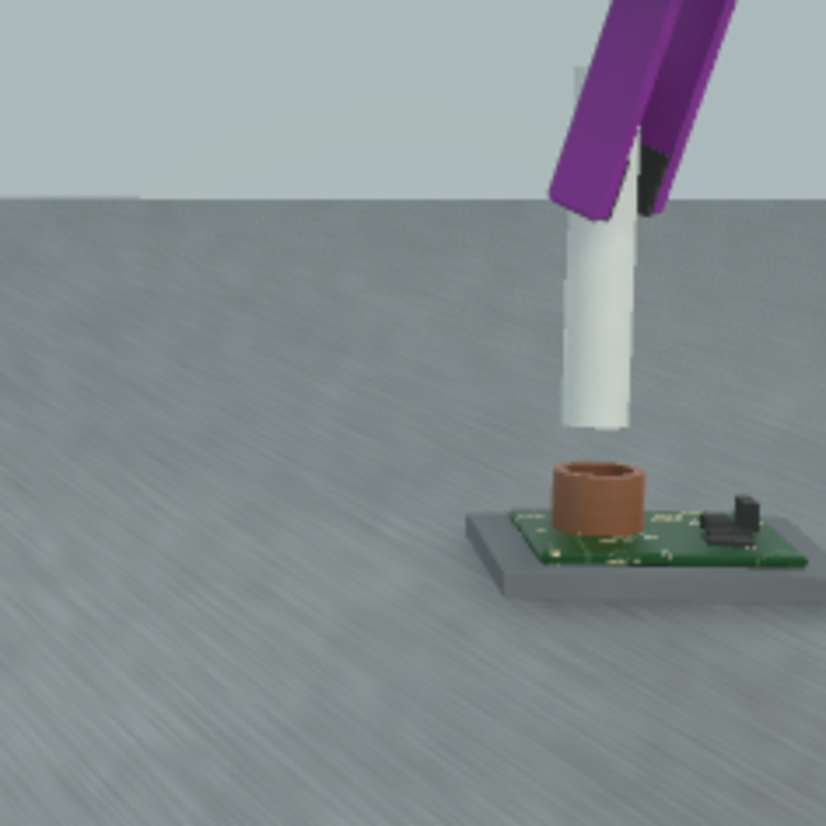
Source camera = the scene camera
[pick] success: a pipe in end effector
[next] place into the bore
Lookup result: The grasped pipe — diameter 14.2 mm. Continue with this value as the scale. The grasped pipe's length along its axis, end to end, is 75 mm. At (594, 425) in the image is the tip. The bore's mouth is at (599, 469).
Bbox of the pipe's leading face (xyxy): [561, 422, 628, 428]
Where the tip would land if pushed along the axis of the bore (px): (592, 471)
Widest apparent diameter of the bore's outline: 70 px
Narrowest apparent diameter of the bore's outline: 12 px
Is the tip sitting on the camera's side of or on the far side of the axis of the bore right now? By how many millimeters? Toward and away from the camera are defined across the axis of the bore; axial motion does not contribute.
Hard to tell from this view: somewhere between 14.0 mm to the camera's side and 4.0 mm to the far side. I'd look again from closer, or from another side.
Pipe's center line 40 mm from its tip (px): (601, 235)
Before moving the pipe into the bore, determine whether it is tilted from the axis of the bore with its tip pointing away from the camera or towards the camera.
Towards
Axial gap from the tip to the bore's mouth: 9.9 mm
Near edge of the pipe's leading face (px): (594, 427)
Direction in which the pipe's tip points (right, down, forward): [-0.03, 0.99, 0.11]
